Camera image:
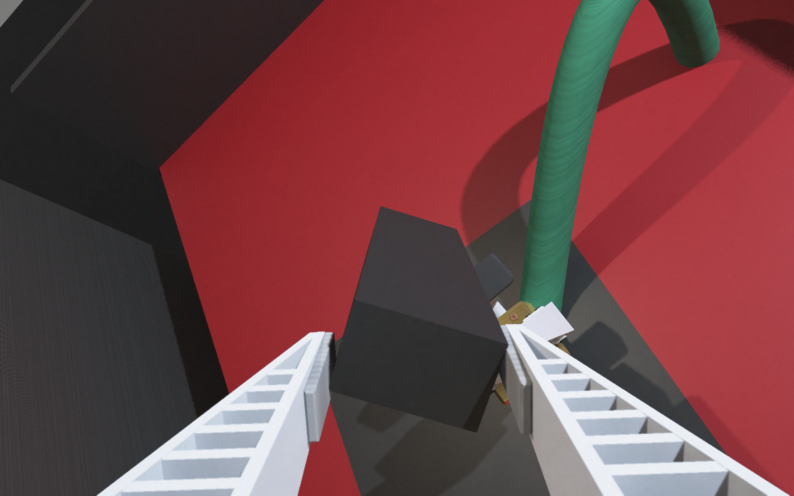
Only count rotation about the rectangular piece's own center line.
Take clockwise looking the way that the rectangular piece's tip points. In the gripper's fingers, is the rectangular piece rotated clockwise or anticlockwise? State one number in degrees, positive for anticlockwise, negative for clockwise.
-20
